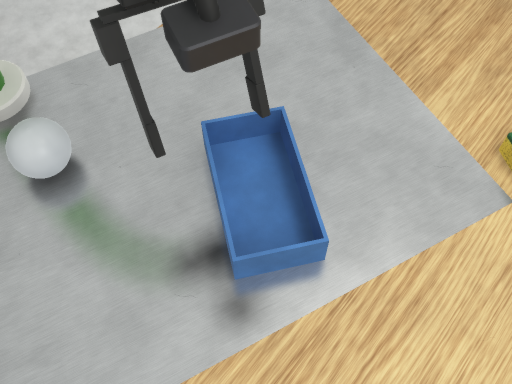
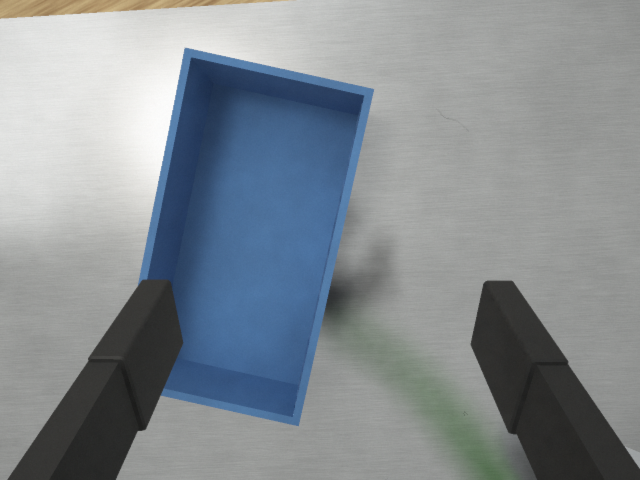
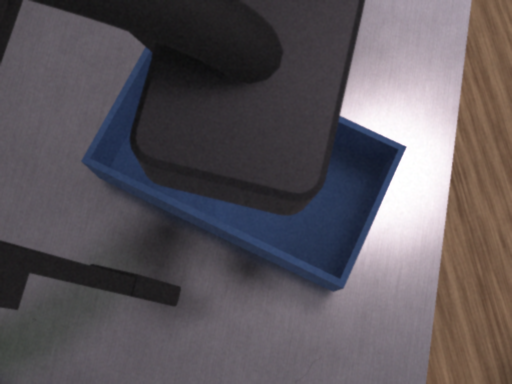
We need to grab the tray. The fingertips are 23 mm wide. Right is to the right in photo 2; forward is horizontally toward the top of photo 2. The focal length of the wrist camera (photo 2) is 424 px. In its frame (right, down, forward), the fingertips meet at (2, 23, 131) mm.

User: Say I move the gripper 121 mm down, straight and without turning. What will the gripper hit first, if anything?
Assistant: The tray

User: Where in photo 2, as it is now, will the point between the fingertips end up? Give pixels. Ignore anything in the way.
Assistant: (326, 266)

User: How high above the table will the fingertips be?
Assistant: 3 mm
